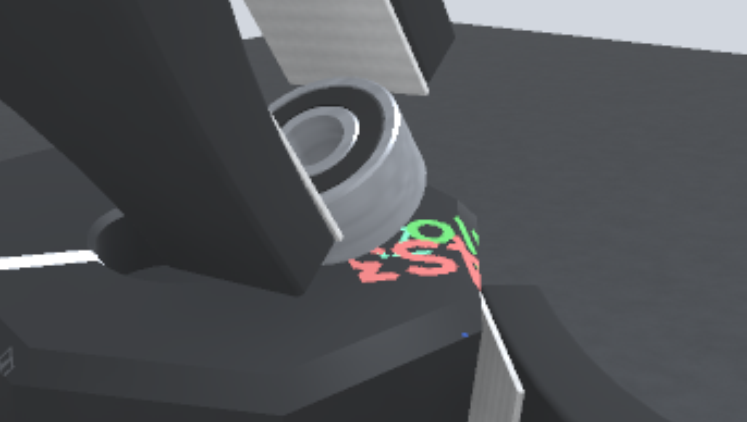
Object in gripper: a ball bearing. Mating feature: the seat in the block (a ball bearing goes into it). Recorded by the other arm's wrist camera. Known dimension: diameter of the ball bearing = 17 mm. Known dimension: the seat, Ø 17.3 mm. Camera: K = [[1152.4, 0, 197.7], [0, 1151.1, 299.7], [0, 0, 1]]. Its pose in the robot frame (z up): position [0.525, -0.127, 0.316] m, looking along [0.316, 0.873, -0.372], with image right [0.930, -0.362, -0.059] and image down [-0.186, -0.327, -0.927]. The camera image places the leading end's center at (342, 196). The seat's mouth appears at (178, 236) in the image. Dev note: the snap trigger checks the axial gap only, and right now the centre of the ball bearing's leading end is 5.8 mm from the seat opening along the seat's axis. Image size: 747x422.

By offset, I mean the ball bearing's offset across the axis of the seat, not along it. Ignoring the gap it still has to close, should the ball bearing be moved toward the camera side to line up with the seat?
No
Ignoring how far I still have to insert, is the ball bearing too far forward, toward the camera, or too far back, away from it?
It's too far forward.
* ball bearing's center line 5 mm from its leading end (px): (324, 162)
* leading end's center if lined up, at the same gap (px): (178, 185)
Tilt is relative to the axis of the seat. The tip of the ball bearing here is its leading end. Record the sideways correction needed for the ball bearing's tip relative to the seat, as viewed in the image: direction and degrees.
Left, 26°
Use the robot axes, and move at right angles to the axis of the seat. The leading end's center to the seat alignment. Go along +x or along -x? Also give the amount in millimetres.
-x, 14.3 mm
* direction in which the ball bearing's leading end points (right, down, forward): [0.45, 0.58, 0.69]
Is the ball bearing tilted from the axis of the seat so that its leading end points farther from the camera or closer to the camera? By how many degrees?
farther, 20 deg
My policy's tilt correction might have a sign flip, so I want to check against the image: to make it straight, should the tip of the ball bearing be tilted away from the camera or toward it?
The tip should be tilted toward the camera.
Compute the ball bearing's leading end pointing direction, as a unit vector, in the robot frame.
[0.52, 0.25, -0.81]
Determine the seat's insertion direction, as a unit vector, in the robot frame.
[0.00, 0.18, -0.98]
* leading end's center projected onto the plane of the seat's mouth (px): (338, 247)
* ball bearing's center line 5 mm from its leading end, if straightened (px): (346, 149)
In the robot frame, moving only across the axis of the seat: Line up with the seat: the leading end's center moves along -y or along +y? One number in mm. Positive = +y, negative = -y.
7.9
